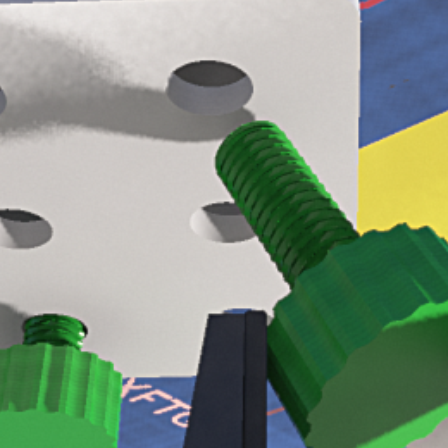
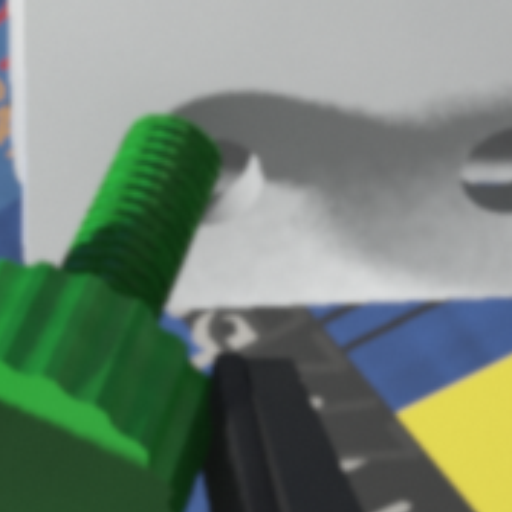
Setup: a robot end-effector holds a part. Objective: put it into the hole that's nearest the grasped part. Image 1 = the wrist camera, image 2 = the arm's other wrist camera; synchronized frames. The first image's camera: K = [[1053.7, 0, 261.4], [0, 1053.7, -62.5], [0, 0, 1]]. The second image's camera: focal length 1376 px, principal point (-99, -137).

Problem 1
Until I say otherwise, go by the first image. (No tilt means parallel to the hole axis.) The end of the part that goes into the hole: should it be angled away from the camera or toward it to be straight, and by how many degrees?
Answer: Toward the camera, 11°
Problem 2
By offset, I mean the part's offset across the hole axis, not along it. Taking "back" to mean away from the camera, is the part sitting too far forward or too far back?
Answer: too far back
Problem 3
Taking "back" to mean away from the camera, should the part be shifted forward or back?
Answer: forward
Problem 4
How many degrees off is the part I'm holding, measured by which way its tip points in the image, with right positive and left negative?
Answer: -26°
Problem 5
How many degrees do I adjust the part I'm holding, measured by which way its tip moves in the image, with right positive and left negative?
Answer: 26°
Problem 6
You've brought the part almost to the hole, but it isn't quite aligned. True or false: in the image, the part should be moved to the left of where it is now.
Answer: True
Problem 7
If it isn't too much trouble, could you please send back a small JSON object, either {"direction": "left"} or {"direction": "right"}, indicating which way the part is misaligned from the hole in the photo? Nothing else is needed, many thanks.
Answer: {"direction": "right"}
